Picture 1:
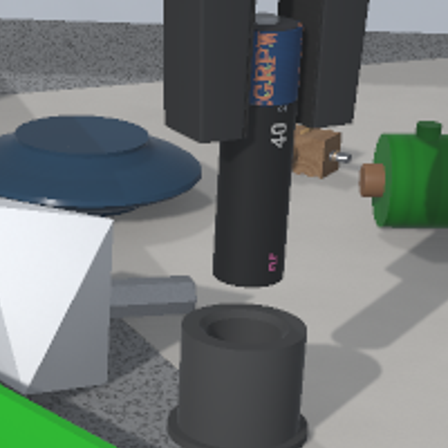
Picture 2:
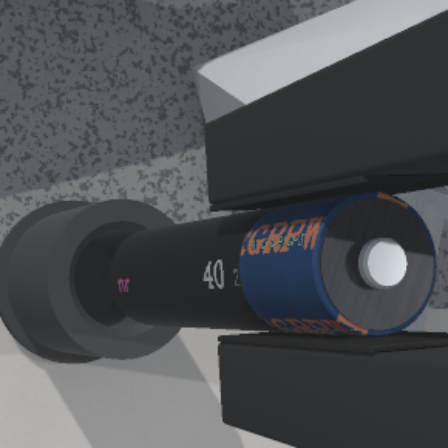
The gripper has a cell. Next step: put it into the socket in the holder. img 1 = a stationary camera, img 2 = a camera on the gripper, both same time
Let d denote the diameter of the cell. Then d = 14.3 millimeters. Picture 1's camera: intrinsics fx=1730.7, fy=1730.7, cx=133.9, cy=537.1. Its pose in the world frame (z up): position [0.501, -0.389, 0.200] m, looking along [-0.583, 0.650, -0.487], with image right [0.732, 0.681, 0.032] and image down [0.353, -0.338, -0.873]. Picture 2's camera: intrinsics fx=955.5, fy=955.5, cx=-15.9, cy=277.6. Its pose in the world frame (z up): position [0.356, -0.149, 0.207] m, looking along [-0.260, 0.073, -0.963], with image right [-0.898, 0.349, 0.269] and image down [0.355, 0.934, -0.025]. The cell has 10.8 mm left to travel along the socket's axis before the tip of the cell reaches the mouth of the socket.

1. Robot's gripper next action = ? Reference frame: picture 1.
It's lined up and straight, so push it straight in.
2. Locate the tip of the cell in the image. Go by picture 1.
(247, 276)
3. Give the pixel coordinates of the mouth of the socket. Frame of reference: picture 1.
(244, 326)
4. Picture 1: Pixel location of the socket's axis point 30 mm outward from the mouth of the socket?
(254, 182)
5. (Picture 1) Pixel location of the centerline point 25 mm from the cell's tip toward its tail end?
(256, 153)
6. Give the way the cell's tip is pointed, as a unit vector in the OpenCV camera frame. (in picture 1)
[-0.03, 0.87, 0.49]
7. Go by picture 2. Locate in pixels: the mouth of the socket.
(123, 279)
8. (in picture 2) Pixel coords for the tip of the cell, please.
(153, 277)
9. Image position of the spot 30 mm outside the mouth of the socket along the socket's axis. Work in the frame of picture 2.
(218, 273)
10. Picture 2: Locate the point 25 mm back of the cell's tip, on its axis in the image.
(242, 271)
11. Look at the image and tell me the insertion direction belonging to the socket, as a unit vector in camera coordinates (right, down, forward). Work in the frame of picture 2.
[-0.27, 0.03, 0.96]
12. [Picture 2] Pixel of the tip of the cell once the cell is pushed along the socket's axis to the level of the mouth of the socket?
(123, 279)
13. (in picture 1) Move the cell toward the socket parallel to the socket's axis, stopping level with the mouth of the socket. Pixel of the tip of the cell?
(244, 326)
